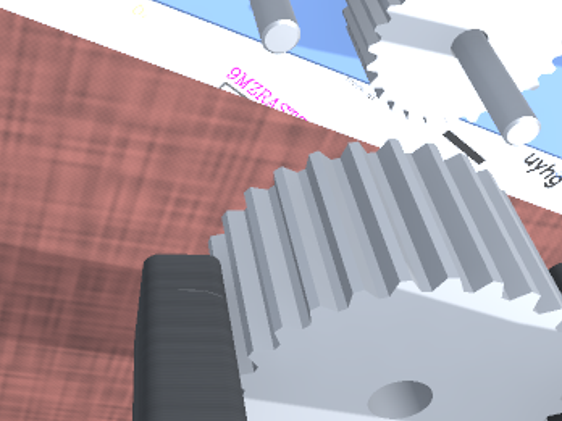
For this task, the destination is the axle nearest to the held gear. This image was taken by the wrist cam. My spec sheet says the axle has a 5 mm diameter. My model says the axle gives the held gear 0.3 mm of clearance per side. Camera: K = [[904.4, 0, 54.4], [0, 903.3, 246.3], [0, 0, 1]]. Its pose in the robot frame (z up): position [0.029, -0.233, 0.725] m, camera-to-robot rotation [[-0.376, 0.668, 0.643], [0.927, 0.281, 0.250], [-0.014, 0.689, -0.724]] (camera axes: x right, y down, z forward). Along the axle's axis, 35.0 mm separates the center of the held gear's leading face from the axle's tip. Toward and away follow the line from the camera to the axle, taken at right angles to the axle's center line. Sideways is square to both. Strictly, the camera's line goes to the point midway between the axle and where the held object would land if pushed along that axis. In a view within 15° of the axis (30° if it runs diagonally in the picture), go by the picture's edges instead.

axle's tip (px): (281, 38)
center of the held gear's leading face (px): (353, 260)
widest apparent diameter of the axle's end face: 34 px
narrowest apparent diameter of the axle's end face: 27 px
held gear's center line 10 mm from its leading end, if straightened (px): (377, 332)
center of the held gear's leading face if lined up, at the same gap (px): (339, 219)
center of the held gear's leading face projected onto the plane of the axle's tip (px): (294, 76)
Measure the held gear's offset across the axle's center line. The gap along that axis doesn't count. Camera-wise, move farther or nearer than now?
Nearer
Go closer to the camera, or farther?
Closer.
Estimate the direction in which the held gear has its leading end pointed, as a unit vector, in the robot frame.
[0.00, 0.00, -1.00]
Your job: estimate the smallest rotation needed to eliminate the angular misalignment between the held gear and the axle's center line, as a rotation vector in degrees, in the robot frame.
[0, 0, 0]
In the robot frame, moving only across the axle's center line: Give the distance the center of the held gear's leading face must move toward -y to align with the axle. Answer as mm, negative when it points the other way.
4.7
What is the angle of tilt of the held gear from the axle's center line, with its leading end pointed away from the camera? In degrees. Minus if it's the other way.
0
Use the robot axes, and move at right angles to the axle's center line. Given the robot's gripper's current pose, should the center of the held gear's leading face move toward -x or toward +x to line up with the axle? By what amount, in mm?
4.2 mm -x
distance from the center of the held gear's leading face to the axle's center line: 6.3 mm
